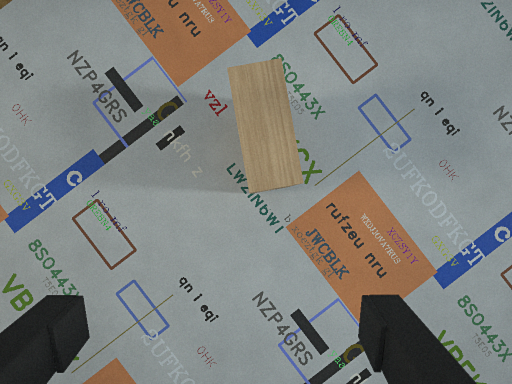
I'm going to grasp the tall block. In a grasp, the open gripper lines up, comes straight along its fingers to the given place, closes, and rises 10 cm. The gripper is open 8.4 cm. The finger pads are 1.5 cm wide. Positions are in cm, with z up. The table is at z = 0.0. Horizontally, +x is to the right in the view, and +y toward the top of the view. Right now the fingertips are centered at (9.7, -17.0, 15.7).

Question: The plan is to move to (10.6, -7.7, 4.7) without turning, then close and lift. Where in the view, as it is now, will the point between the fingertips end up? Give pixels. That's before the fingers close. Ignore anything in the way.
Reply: (253, 111)

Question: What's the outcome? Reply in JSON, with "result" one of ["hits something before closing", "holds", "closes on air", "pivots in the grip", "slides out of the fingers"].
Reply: {"result": "holds"}

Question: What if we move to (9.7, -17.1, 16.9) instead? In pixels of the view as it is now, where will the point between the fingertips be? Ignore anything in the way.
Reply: (218, 337)
